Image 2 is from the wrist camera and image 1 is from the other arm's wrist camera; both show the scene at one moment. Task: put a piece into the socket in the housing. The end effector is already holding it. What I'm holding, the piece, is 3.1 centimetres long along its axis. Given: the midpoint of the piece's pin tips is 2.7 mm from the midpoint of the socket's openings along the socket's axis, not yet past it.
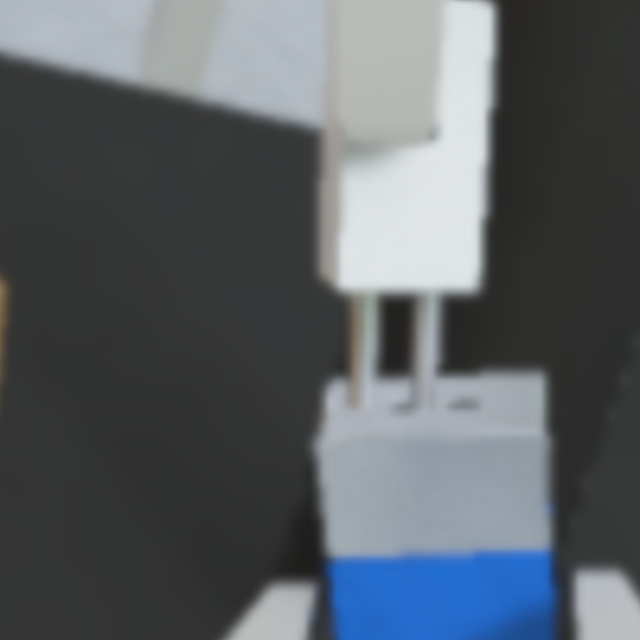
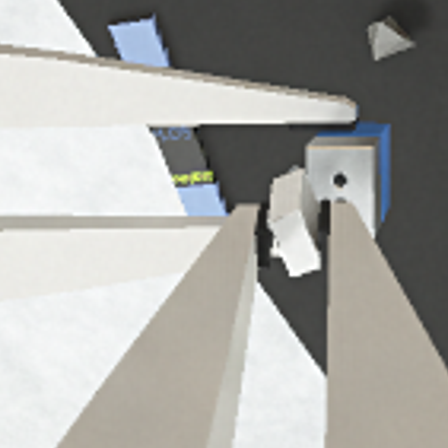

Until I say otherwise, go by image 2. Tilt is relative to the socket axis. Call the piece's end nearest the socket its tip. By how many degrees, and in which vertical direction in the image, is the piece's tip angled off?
6° up
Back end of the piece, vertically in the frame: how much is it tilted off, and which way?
6°, down
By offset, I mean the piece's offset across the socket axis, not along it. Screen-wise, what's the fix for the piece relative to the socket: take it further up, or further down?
Take it further down on the screen.
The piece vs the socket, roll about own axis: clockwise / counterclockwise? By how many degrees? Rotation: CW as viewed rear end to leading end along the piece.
20° counterclockwise
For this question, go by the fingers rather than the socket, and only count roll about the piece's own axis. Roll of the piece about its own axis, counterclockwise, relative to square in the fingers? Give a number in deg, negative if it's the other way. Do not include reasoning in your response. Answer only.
20
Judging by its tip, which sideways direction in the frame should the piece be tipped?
Right
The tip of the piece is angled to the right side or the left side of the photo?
It is angled to the left side.
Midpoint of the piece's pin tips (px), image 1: (391, 406)
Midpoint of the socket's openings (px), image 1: (433, 404)
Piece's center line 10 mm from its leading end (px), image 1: (397, 280)
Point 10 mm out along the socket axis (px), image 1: (424, 287)
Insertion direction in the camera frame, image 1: [0.04, 0.86, 0.51]
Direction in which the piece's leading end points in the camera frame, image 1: [-0.08, 0.93, 0.36]
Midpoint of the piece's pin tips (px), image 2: (301, 181)
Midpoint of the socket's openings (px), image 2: (340, 192)
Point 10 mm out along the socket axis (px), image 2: (332, 205)
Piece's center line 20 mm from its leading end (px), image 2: (297, 220)
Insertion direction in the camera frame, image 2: [0.16, -0.35, 0.92]
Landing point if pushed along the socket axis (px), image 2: (304, 178)
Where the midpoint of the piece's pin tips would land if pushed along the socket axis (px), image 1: (394, 438)
